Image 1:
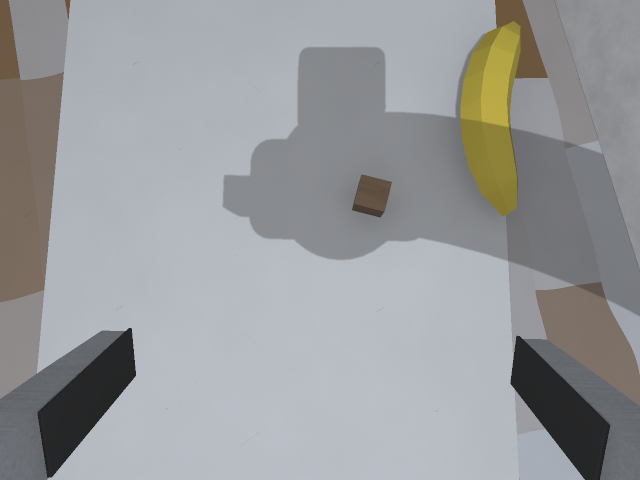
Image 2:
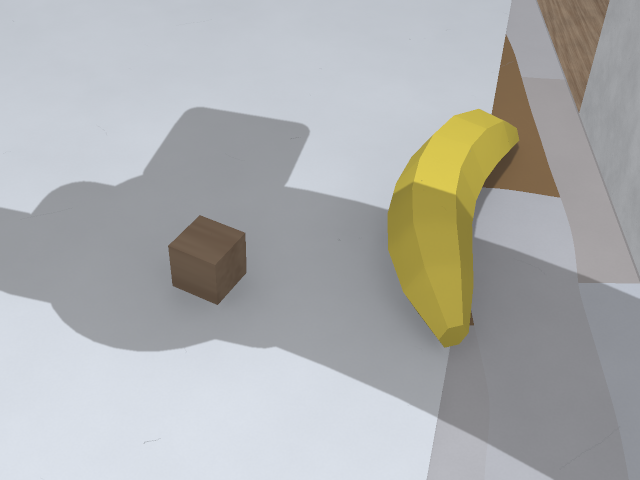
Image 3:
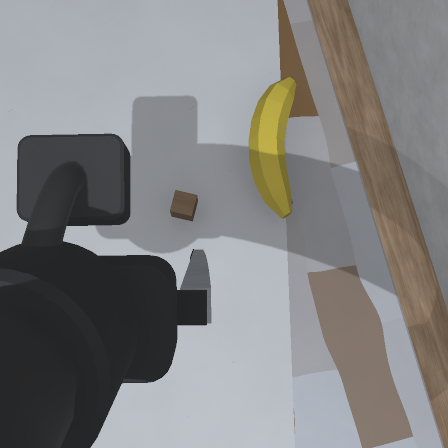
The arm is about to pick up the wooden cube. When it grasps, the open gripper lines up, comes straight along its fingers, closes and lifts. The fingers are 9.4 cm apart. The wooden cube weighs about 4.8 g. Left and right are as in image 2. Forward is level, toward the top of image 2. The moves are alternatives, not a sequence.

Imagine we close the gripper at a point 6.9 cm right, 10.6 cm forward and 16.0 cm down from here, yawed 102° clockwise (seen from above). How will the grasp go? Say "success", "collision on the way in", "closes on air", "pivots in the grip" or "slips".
collision on the way in

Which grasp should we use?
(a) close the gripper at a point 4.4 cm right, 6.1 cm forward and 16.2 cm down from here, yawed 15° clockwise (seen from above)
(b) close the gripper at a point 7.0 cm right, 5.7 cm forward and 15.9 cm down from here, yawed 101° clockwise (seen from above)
(a)

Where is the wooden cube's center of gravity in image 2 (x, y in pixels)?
(208, 259)

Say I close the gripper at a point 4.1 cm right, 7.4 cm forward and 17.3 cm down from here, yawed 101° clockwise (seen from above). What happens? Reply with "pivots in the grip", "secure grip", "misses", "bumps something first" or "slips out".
bumps something first

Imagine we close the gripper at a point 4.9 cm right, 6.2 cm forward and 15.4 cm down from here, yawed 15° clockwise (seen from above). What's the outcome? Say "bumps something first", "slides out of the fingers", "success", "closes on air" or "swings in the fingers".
success

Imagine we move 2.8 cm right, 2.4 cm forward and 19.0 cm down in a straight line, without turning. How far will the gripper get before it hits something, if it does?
About 17.3 cm

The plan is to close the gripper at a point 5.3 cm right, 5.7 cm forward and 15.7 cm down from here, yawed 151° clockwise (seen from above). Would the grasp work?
No
